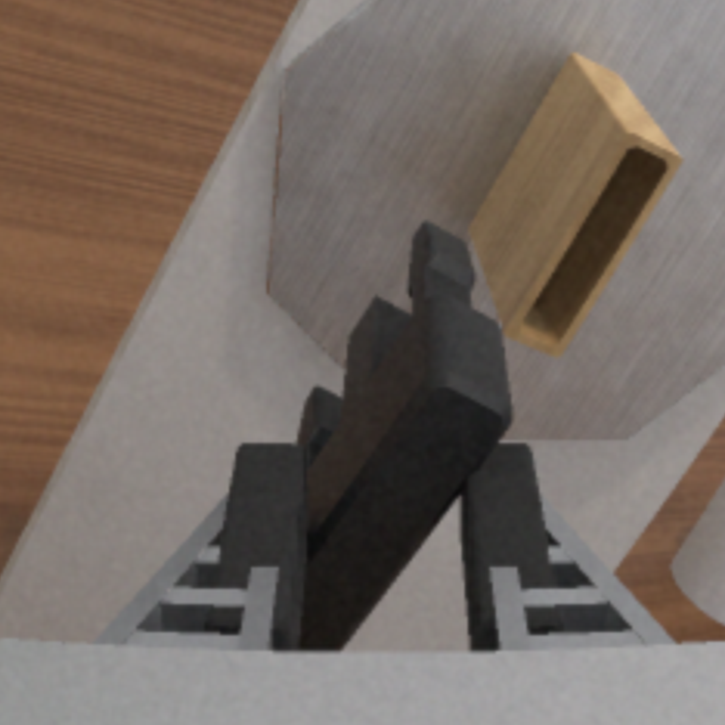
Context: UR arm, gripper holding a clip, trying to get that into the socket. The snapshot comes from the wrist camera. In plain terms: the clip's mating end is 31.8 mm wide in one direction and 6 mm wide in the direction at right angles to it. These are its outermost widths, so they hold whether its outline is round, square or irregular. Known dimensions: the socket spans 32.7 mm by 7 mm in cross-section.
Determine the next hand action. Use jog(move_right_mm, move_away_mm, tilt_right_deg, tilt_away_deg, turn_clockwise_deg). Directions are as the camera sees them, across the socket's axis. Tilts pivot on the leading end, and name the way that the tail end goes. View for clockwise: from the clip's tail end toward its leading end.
jog(29.0, 16.3, 5, 6, -3)
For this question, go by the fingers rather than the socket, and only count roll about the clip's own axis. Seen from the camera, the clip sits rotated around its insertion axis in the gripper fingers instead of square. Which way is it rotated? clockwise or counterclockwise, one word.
clockwise
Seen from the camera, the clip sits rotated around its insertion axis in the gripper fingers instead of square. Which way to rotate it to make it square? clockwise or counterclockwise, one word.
counterclockwise
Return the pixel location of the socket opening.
[593, 248]
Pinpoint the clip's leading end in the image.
[383, 325]
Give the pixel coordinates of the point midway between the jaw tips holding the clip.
[384, 489]
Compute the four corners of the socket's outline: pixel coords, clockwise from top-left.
[631, 143], [671, 162], [556, 348], [515, 331]
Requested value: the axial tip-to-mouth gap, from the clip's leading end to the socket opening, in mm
30 mm
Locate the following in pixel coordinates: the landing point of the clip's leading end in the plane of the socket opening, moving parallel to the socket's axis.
[364, 223]
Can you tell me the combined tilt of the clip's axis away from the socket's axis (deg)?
7°
